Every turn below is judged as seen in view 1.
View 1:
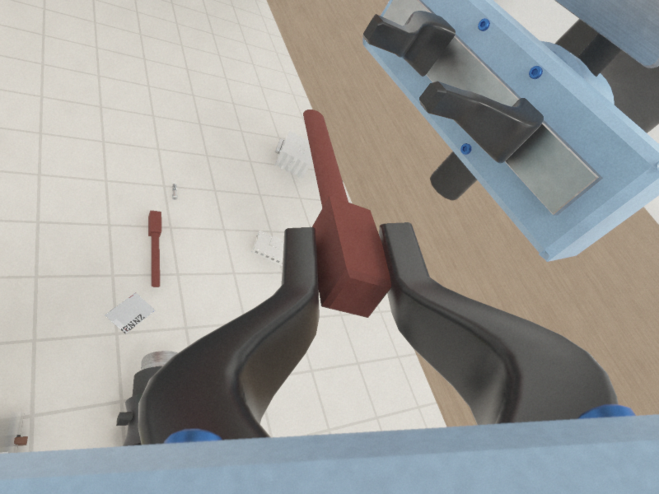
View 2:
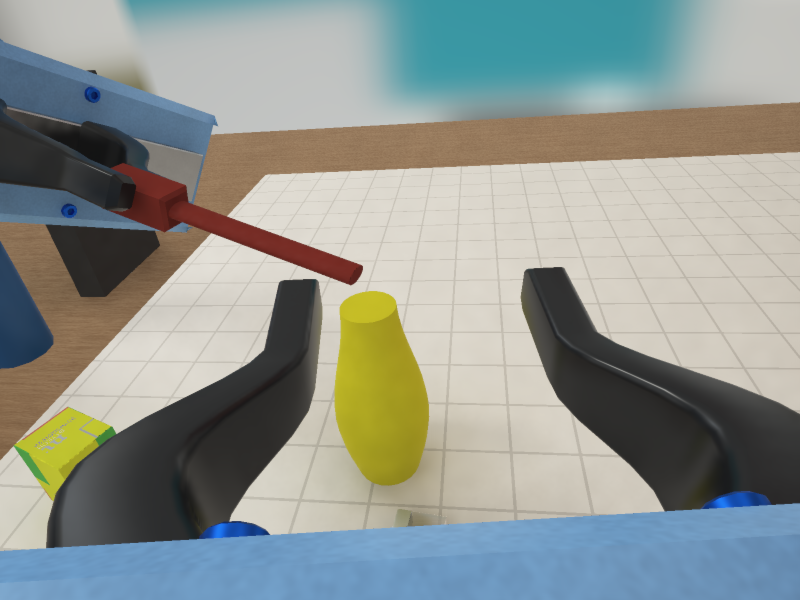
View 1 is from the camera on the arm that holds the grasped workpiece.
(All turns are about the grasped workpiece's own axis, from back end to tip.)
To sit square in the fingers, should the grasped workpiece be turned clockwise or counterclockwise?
Counterclockwise

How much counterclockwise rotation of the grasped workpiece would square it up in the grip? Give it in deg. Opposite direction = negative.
28
